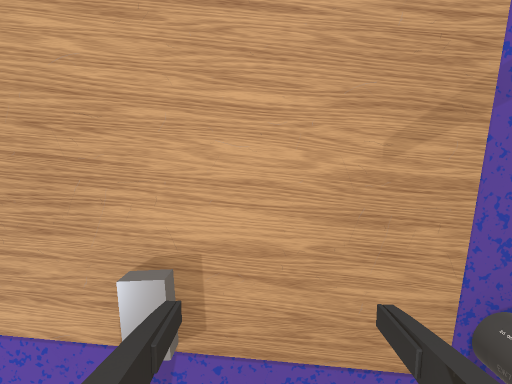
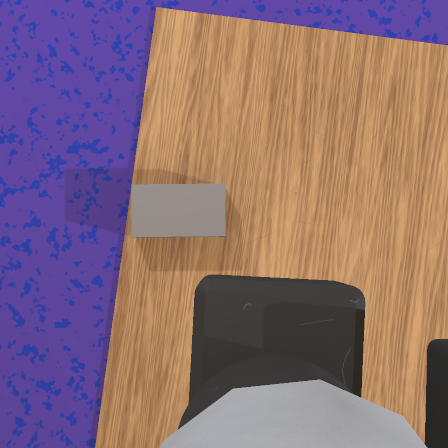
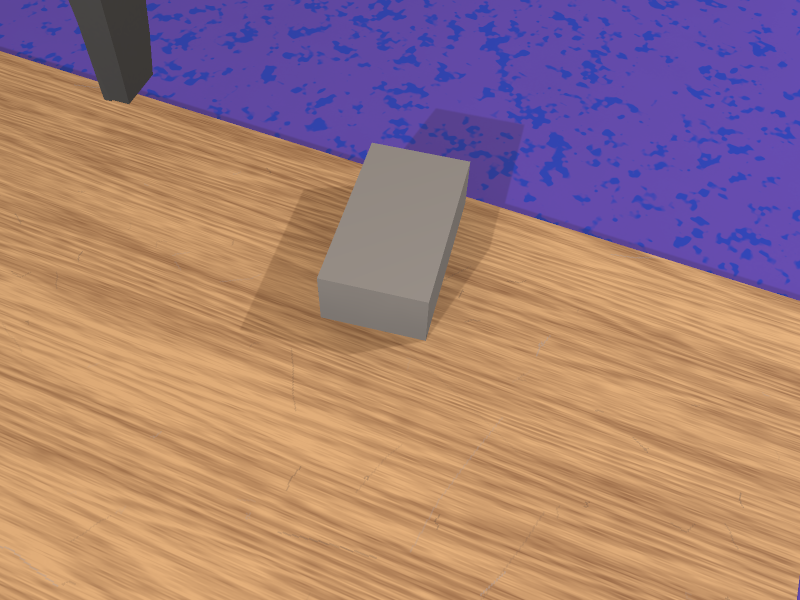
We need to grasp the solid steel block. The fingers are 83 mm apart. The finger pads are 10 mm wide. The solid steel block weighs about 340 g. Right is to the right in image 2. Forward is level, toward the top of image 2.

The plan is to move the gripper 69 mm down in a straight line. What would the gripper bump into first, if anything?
Nothing
